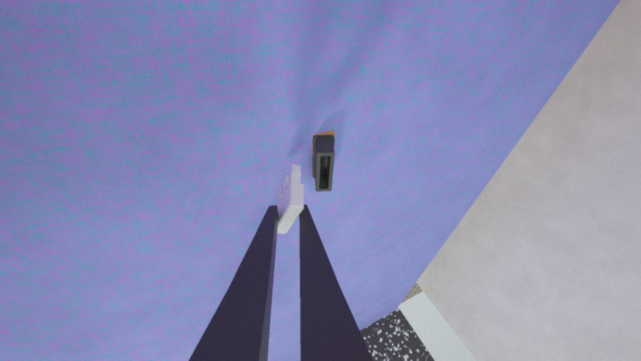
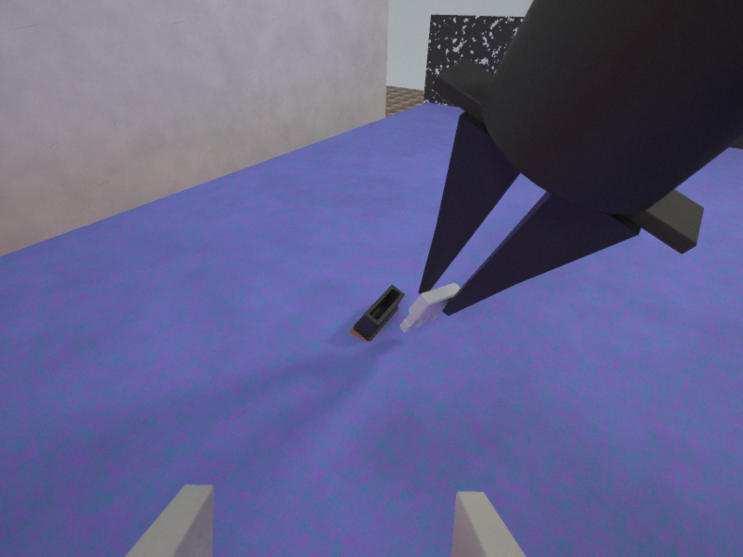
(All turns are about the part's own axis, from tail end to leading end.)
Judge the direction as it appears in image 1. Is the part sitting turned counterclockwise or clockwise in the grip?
clockwise
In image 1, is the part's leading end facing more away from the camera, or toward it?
away
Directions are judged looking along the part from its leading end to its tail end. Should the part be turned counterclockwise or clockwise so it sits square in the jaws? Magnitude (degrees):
21° clockwise
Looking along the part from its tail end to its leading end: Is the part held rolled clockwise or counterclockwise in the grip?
clockwise
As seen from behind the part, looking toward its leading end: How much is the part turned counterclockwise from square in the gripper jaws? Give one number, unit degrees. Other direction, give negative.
-21
